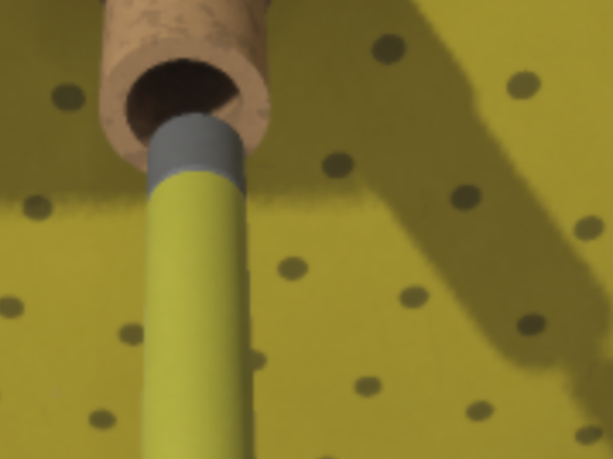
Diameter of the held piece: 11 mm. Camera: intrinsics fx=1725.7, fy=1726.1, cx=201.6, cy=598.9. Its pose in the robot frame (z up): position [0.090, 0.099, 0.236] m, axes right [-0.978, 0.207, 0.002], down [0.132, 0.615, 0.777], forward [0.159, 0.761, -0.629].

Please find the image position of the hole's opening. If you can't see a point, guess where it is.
(184, 110)
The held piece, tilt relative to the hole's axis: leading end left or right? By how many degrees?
0°
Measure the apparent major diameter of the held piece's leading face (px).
79
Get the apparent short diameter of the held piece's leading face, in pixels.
65
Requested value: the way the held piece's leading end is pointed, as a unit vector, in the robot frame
[0.00, -0.01, -1.00]
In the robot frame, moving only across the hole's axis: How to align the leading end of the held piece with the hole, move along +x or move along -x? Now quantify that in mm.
1.3 mm +x
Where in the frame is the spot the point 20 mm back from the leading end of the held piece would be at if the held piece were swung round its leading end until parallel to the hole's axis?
(196, 264)
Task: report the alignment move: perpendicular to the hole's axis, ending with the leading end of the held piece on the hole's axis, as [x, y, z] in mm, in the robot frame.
[1.3, -0.3, 0.0]
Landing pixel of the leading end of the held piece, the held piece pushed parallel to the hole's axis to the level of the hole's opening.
(196, 110)
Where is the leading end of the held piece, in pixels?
(196, 149)
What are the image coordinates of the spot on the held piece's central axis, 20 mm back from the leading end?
(197, 265)
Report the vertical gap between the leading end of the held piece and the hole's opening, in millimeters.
7.2
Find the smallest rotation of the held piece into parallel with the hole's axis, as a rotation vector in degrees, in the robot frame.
[0, 0, 0]
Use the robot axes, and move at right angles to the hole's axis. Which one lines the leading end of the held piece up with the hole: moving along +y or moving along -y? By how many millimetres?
0.3 mm -y
